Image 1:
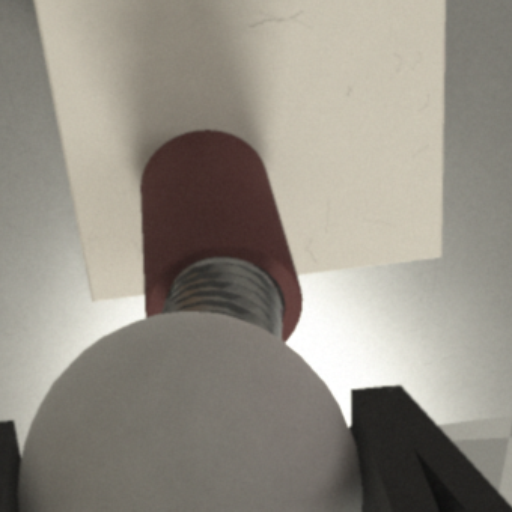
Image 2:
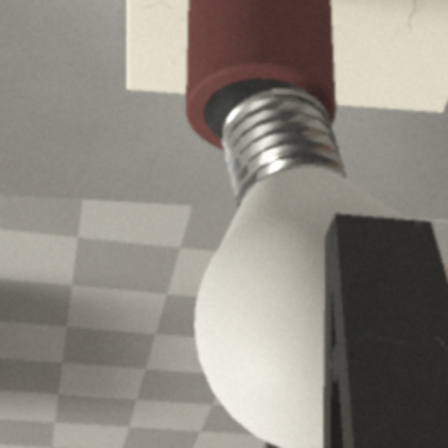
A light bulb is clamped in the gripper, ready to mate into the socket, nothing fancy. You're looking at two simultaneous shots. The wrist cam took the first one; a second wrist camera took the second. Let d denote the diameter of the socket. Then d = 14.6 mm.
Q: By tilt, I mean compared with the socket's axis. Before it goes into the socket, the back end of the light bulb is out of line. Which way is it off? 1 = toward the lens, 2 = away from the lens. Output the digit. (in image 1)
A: 1

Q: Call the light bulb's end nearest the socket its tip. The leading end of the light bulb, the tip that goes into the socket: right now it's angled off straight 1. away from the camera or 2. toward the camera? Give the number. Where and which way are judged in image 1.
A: 1

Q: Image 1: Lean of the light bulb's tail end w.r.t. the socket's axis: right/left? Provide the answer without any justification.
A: left
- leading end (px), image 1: (224, 307)
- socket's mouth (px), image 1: (224, 310)
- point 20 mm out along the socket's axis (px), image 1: (244, 430)
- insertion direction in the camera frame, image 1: [-0.06, -0.45, 0.89]
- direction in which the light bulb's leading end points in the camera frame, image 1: [0.13, -0.33, 0.94]
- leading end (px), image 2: (274, 126)
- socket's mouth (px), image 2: (261, 115)
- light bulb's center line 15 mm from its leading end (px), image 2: (298, 215)
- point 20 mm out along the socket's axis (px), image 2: (262, 252)
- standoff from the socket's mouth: 2 mm
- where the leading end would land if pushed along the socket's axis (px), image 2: (274, 116)
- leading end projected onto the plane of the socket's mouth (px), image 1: (223, 299)
